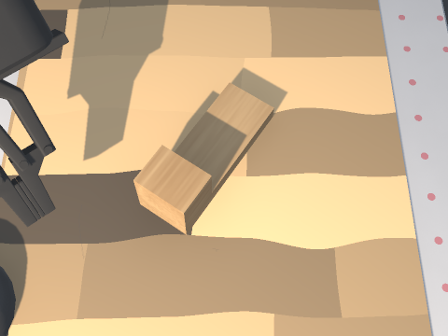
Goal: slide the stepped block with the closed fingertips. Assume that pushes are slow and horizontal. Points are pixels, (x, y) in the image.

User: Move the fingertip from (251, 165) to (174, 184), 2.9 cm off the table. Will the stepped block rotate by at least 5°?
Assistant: Yes
